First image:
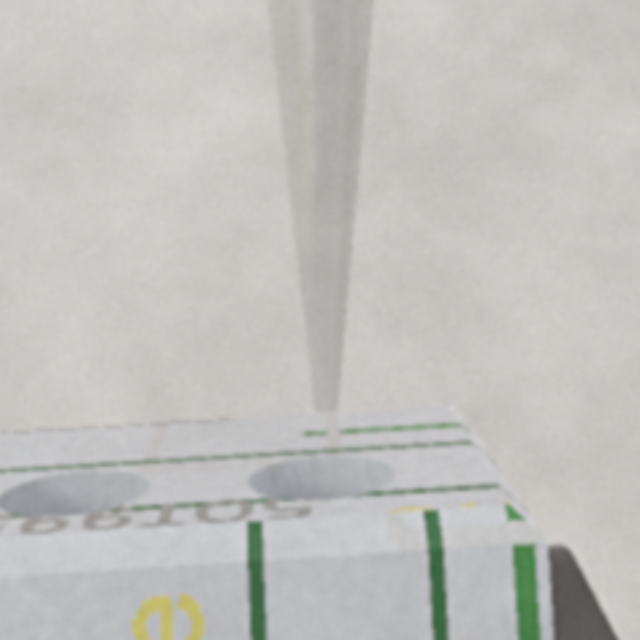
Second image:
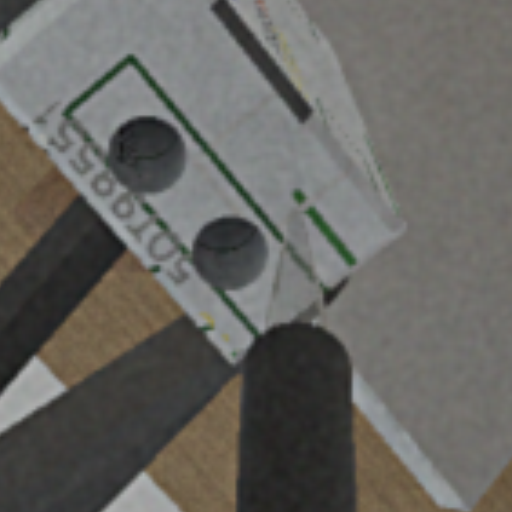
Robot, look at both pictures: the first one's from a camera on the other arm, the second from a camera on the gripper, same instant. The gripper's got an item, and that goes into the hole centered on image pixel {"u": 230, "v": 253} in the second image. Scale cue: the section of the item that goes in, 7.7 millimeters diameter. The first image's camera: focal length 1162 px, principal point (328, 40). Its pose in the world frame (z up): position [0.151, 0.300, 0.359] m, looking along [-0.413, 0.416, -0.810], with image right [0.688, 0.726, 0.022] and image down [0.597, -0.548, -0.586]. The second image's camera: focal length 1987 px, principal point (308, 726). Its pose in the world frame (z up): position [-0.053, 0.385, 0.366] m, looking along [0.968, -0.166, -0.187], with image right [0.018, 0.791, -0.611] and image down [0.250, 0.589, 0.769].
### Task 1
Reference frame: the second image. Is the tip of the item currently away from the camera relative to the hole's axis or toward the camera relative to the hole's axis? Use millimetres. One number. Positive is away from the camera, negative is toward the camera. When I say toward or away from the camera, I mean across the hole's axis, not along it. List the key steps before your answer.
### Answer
The second image: tip at (296, 215), hole at (230, 253)
The first image: tip at (326, 408), hole at (322, 476)
Let g be the gap along the axis, d the offset away from the second image's camera, and s the offset to the right in the second image
s ≈ 7.7 mm
In the second image it looks -2.5 mm out along the axis: 0.35 g + 0.93 d - 0.05 s = -2.5
In the first image it looks 4.0 mm out along the axis: 0.96 g - 0.11 d + 0.25 s = 4.0
Solving: g = 1.8 mm, d = -3.0 mm
Answer: -3.0
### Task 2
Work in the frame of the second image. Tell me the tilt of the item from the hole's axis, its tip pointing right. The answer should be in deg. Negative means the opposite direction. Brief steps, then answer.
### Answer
Tip at (296, 215)
50 mm back along its center line: (296, 476)
If it were straight, that would be at (353, 417)
The difference has a component of 68.9 px left
At about 11.81 px/mm, that's 68.9 / 11.81 = 5.8 mm
Its tail end leans asin(5.8 / 50) = 7° that way, so its tip points right
Answer: 7
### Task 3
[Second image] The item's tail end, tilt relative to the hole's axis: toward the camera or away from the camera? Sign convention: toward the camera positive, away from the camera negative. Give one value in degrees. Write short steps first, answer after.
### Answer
Tip at (296, 215)
50 mm back along its center line: (296, 476)
If it were straight, that would be at (353, 417)
The difference has a component of 47.1 px away from the camera
At about 10.66 px/mm, that's 47.1 / 10.66 = 4.4 mm
Its tail end leans asin(4.4 / 50) = 5° that way, so its tip points toward the camera
Answer: -5
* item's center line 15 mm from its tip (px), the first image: (323, 170)
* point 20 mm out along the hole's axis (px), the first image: (304, 115)
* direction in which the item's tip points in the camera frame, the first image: [0.01, 1.00, 0.06]
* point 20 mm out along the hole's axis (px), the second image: (244, 325)
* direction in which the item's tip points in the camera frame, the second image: [-0.01, -0.64, 0.76]
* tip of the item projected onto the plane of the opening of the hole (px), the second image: (294, 209)
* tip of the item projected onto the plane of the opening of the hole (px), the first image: (327, 437)
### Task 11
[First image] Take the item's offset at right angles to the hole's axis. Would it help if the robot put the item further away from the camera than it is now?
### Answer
No
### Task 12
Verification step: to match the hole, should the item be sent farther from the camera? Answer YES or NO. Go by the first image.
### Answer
NO
